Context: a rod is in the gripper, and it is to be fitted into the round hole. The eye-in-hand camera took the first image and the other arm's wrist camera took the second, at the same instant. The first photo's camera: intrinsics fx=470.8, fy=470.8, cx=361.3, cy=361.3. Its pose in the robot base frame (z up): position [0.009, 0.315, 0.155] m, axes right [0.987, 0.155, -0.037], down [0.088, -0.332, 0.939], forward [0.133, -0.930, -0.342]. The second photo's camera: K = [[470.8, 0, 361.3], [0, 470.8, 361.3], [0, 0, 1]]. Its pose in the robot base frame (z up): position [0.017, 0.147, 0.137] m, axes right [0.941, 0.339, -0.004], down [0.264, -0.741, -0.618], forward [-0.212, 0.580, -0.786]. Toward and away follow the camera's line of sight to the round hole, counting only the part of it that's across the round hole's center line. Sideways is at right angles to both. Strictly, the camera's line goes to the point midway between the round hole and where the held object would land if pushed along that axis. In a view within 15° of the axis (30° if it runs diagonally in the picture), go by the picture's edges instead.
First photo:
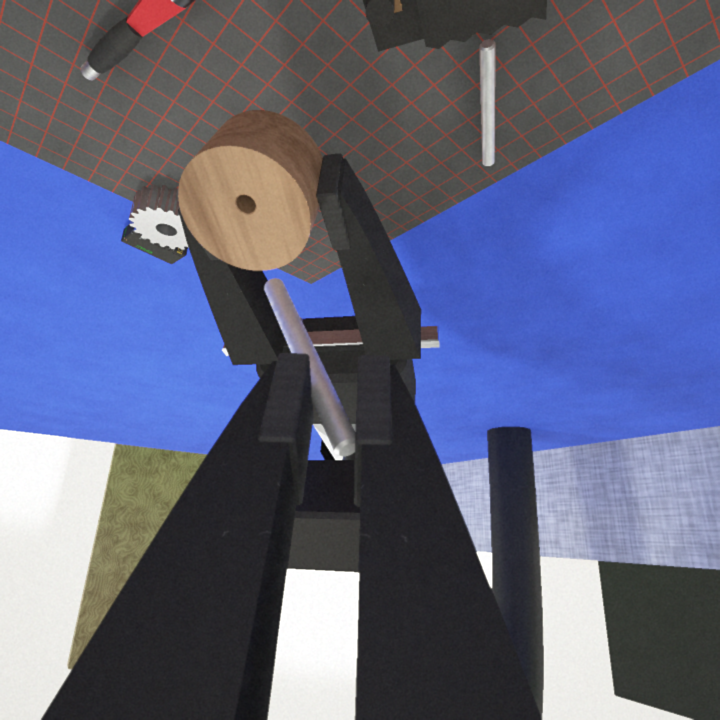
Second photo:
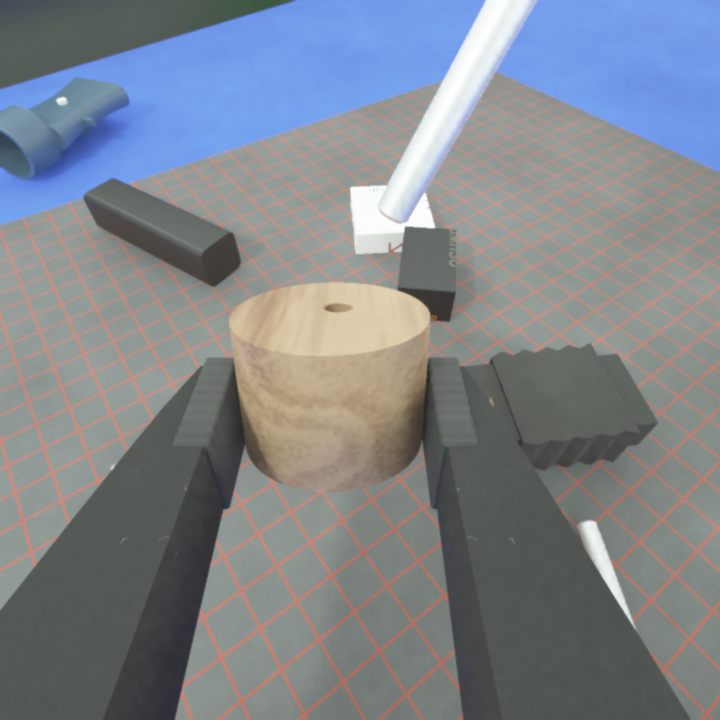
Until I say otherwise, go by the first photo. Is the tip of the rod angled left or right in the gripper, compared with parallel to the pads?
Left
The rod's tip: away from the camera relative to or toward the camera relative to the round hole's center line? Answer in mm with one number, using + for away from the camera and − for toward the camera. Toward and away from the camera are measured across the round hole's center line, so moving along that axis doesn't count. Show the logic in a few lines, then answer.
The first photo: tip at (273, 285), round hole at (245, 204)
The second photo: tip at (390, 217), round hole at (338, 306)
Let g be the gap along the axis, d the offset away from the first photo's camera, and s the offset to the right in the first photo
s ≈ 15.4 mm
In the first photo it looks 13.2 mm out along the axis: 0.54 g + 0.83 d - 0.09 s = 13.2
In the second photo it looks 13.1 mm out along the axis: 0.94 g - 0.25 d - 0.23 s = 13.1
Solving: g = 19.1 mm, d = 5.2 mm
So: 5.2
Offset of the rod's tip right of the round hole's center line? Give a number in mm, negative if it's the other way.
15.4
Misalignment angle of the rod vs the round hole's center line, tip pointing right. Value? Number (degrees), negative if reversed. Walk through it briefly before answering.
Tip at (273, 285)
50 mm back along its center line: (341, 433)
If it were straight, that would be at (208, 444)
The difference has a component of 111.0 px right
At about 5.21 px/mm, that's 111.0 / 5.21 = 21.3 mm
Its back end leans asin(21.3 / 50) = 25° that way, so its tip points left
So: -25
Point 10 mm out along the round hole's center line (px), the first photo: (234, 223)
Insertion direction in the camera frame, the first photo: [0.11, -0.71, 0.70]
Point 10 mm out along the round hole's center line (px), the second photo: (337, 255)
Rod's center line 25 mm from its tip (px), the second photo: (492, 34)
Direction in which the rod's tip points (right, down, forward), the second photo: [-0.47, 0.74, 0.49]
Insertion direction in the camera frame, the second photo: [0.00, 0.89, 0.45]
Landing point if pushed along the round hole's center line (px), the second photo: (387, 335)
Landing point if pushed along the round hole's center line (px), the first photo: (289, 246)
